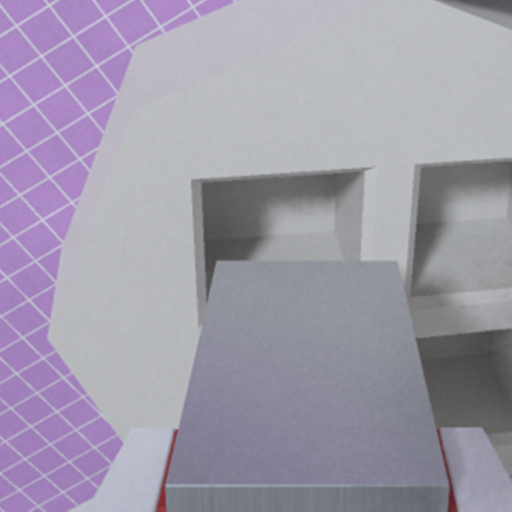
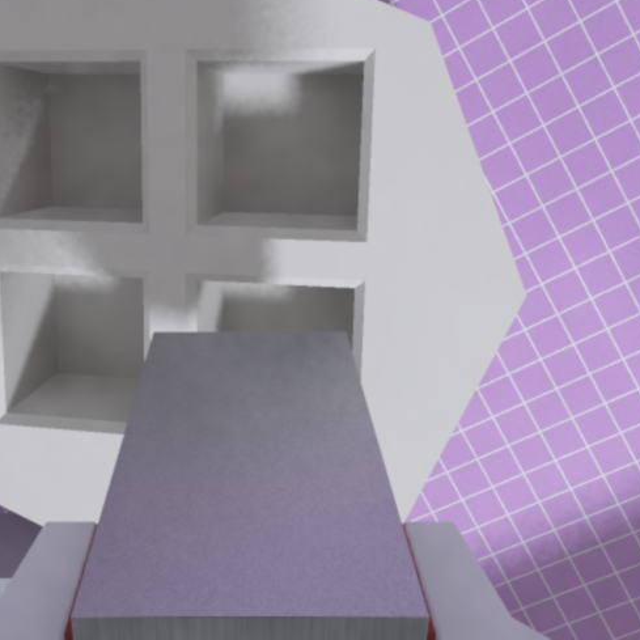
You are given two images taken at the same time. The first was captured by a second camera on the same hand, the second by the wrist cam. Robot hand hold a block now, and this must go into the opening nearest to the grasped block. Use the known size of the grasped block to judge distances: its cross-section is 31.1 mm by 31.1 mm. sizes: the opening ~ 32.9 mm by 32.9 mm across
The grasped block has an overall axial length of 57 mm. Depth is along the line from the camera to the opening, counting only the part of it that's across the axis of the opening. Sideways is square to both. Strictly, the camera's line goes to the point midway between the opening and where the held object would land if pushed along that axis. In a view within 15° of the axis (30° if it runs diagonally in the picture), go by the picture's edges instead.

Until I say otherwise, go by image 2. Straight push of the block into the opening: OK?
No. Tilt the block's tail end 12 deg to the left and 6 deg nearer to the camera, pivoting on its leading end. Then slide it straight in.

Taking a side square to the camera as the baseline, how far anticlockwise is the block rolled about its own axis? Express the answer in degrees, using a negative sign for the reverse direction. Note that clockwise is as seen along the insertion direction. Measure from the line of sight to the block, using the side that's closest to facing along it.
0
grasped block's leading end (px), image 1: (307, 341)
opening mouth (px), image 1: (285, 250)
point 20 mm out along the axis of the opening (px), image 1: (300, 313)
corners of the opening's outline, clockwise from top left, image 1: (201, 187), (367, 176), (360, 307), (207, 322)
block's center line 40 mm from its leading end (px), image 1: (307, 499)
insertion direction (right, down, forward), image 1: [-0.16, -0.44, 0.89]
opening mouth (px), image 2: (271, 363)
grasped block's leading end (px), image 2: (249, 414)
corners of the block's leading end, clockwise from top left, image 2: (153, 331), (346, 331), (337, 490), (162, 490)
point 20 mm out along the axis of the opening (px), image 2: (257, 397)
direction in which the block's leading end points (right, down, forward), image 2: [0.00, -0.35, 0.94]
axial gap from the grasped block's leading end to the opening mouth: 2.79 cm
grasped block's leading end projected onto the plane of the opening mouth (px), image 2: (271, 363)
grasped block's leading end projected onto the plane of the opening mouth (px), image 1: (285, 250)
